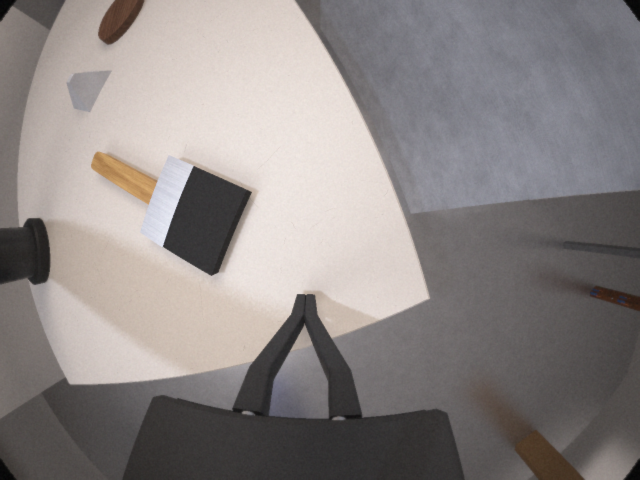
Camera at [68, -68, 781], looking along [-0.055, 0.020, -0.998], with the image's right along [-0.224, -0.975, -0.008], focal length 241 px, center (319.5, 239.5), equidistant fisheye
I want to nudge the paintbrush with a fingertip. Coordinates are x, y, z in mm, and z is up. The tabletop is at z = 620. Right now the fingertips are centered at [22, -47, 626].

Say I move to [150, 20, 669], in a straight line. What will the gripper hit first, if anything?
Nothing

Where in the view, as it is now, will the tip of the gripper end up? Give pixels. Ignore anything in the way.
[148, 129]

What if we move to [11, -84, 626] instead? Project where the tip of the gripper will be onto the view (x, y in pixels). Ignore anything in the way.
[363, 303]

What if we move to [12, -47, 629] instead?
[309, 315]

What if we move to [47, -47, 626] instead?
[297, 265]
